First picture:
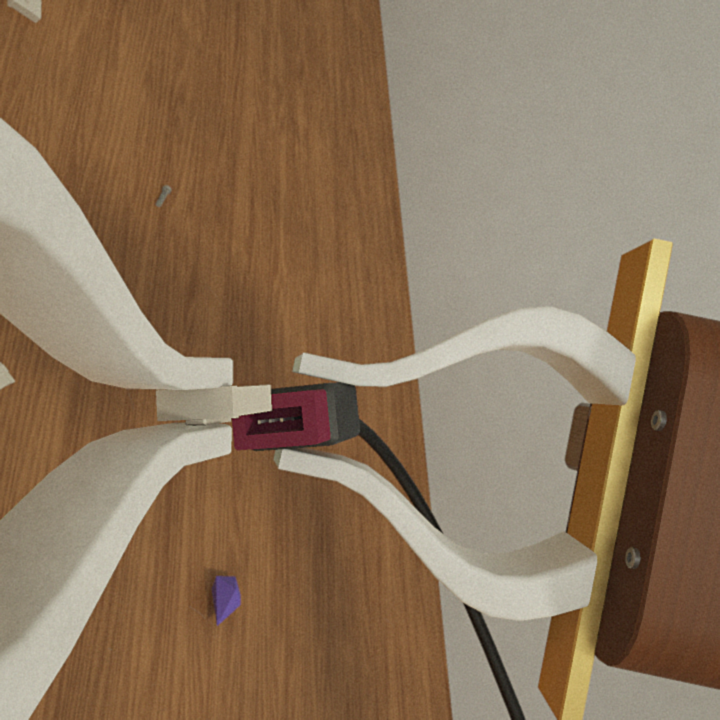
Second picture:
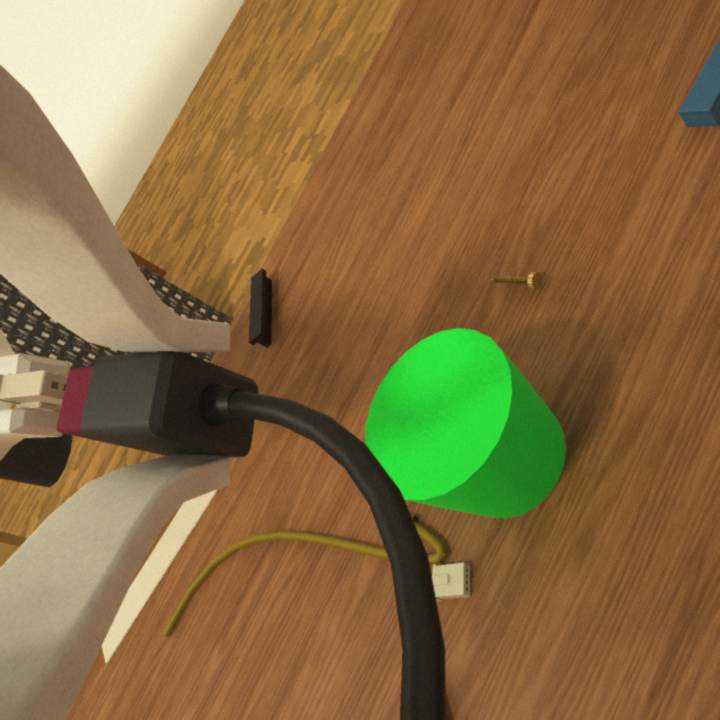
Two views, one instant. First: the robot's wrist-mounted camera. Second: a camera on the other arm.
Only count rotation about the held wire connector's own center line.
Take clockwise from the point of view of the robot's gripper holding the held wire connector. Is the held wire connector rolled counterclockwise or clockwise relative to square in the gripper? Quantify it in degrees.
Counterclockwise, 4.3°

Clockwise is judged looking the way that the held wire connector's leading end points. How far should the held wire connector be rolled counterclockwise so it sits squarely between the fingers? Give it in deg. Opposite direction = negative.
-4.3

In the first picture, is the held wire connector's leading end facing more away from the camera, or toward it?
Away

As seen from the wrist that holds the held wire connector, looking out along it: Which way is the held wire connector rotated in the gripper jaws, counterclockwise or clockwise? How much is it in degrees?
Counterclockwise, 4.3°
